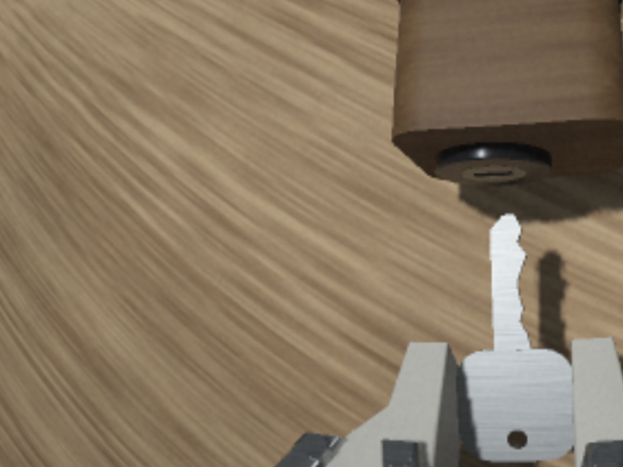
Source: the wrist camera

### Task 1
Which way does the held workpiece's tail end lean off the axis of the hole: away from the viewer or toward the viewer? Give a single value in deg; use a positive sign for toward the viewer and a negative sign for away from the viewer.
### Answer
0
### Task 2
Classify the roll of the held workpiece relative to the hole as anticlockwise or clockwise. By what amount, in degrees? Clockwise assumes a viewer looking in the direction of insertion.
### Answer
Hard to tell from this view: probably between 4° clockwise and 24° anticlockwise. A closer look or another angle would help.
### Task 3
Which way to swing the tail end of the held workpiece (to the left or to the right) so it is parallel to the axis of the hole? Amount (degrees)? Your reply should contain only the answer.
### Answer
0°
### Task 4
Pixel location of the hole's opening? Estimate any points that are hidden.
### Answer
(493, 174)
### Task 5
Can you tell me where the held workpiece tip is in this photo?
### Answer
(509, 215)
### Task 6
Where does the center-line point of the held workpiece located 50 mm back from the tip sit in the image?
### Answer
(519, 458)
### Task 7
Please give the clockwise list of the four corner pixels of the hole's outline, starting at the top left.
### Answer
(473, 173), (512, 171), (514, 174), (475, 176)
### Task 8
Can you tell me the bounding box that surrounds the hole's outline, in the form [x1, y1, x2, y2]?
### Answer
[473, 171, 514, 176]
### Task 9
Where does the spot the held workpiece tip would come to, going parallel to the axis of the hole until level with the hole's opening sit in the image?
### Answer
(507, 173)
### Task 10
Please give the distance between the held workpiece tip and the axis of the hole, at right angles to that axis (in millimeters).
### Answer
3.0 mm
